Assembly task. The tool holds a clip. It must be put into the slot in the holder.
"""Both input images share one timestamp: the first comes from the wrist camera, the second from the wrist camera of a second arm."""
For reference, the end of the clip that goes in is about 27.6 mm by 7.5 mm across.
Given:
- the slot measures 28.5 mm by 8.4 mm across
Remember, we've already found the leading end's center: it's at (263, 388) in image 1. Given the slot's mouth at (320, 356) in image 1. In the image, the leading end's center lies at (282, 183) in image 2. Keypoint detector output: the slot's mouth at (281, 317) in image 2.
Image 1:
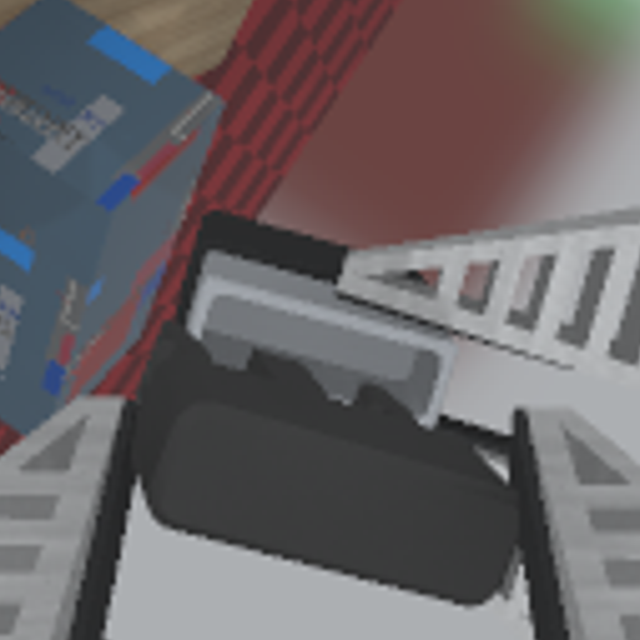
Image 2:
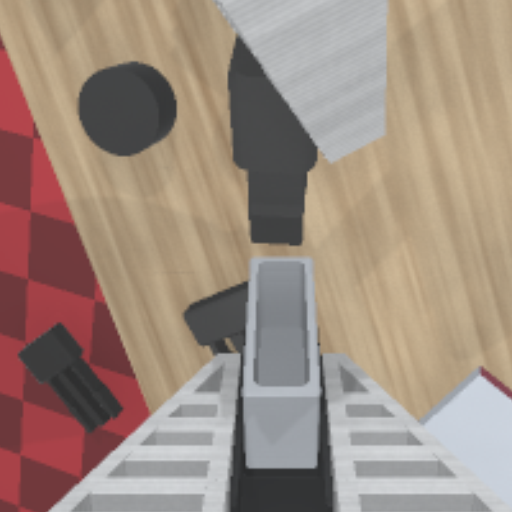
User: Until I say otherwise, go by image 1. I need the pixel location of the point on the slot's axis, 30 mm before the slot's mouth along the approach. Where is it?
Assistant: (340, 435)
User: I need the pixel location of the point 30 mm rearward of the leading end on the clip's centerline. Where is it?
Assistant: (344, 507)
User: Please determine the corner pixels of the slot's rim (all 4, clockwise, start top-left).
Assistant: (213, 290), (445, 354), (424, 421), (193, 359)
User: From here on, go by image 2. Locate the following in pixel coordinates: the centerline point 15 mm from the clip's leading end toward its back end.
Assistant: (283, 108)
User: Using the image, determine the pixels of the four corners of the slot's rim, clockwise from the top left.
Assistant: (258, 261), (304, 261), (310, 386), (252, 386)
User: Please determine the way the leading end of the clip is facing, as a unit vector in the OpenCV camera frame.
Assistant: [0.00, 0.71, 0.70]
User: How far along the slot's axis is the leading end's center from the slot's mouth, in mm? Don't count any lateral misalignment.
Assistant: 21.4 mm
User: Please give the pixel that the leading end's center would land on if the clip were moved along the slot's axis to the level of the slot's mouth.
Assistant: (282, 286)
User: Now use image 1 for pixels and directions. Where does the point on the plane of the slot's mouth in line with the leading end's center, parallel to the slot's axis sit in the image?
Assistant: (259, 338)
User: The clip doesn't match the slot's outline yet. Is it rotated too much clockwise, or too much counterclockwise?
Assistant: It's rotated too much clockwise.
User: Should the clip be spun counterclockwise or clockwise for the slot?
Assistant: Counterclockwise
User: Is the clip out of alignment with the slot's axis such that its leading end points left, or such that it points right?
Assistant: Left
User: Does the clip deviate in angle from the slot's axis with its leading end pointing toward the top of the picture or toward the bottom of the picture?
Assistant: Up
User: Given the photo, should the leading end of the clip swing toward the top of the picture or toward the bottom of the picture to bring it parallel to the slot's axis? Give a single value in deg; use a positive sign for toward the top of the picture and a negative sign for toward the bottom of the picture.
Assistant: -3.2
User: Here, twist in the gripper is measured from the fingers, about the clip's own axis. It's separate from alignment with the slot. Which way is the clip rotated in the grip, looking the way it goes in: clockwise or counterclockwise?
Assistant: clockwise
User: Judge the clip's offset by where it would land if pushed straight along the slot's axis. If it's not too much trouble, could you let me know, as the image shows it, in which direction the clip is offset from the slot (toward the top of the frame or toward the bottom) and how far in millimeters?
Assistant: Toward the top of the frame, 2.3 mm
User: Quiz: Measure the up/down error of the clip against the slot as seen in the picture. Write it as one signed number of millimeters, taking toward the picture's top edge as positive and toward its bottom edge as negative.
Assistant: +2.3 mm
